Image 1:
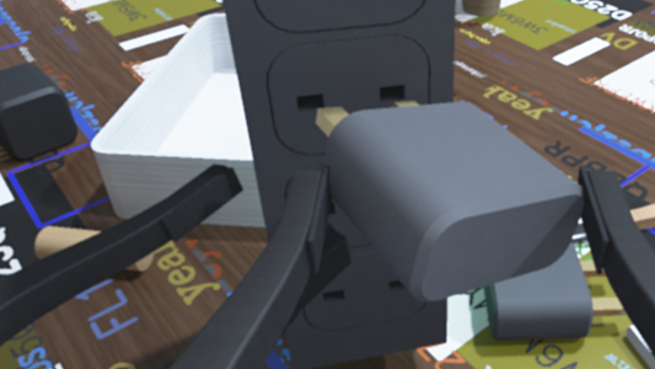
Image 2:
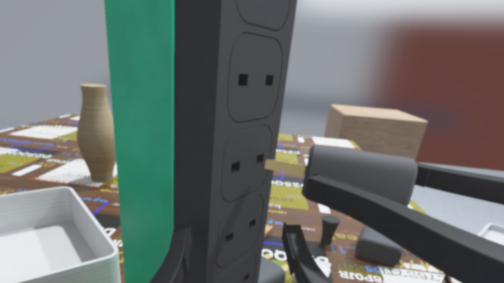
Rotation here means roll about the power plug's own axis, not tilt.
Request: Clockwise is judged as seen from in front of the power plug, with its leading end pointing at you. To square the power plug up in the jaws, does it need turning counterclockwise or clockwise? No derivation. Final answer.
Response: clockwise

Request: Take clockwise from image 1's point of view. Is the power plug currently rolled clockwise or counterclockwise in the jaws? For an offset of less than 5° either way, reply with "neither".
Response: clockwise

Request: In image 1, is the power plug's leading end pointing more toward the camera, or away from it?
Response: away

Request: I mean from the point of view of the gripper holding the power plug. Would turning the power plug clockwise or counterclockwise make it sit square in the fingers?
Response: counterclockwise

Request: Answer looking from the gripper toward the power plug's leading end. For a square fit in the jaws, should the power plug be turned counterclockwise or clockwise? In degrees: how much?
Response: 15° counterclockwise
